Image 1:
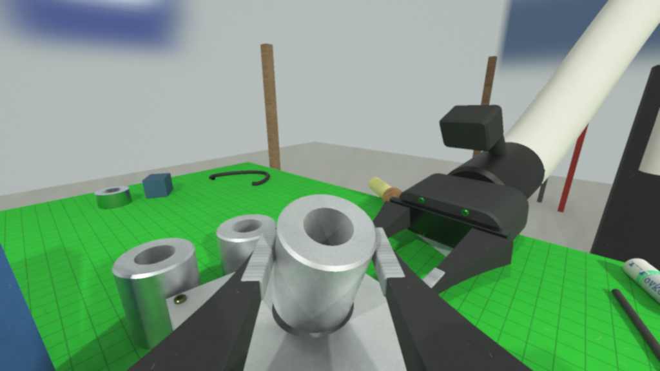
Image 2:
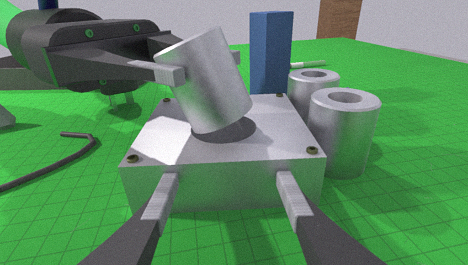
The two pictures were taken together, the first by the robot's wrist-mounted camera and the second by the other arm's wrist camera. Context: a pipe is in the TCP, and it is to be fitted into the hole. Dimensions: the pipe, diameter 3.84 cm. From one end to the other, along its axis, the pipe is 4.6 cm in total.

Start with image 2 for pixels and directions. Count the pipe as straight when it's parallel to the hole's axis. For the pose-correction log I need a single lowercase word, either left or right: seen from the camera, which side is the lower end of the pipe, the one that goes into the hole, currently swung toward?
right

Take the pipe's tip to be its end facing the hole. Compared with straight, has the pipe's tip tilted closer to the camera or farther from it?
Closer to the camera.

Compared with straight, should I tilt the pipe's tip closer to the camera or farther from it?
Farther from the camera.
